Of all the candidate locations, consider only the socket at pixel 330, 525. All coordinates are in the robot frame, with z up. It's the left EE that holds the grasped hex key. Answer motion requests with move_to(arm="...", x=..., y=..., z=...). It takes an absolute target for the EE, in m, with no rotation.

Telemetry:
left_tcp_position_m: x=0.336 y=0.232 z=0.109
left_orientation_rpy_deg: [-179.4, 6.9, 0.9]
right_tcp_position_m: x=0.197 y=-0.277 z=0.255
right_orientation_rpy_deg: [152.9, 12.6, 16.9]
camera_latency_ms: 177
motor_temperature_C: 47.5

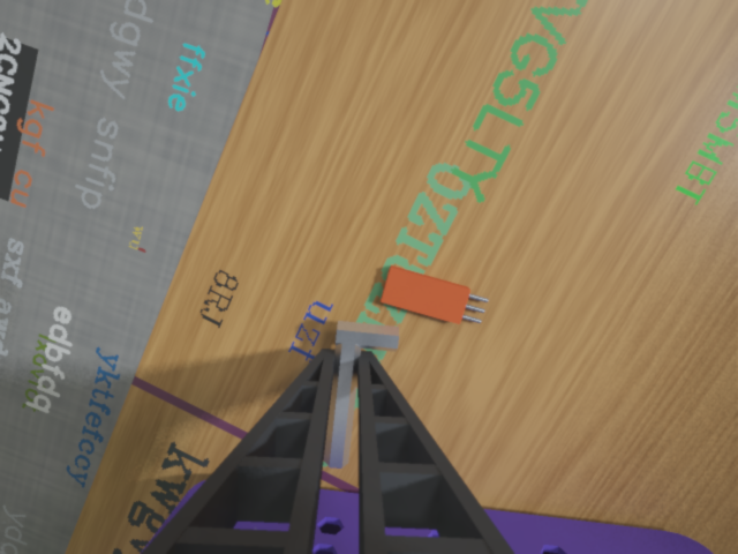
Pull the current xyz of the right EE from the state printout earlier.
x=0.197 y=-0.277 z=0.255
